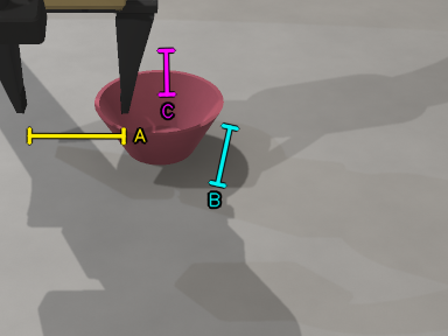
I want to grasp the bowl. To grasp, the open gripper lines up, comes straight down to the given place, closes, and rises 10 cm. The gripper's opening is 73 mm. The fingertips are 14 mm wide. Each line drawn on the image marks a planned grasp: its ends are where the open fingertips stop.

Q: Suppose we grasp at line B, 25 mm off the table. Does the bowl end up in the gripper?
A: No.
